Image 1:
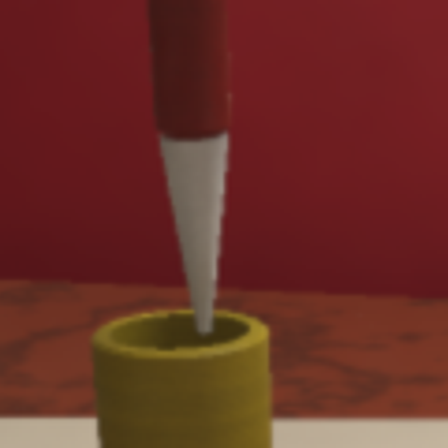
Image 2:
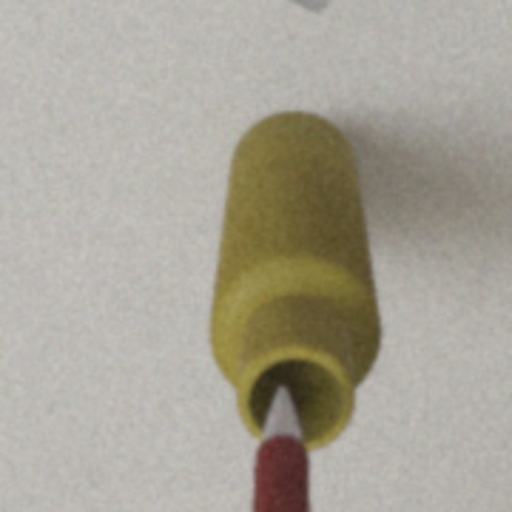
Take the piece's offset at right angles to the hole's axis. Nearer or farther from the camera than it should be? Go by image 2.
nearer
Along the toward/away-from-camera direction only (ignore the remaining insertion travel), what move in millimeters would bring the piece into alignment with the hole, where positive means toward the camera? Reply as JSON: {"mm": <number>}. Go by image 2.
{"mm": -1.8}
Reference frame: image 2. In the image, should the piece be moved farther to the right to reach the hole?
Yes
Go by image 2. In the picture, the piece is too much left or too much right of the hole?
Too much left
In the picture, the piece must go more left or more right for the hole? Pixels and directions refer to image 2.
More right
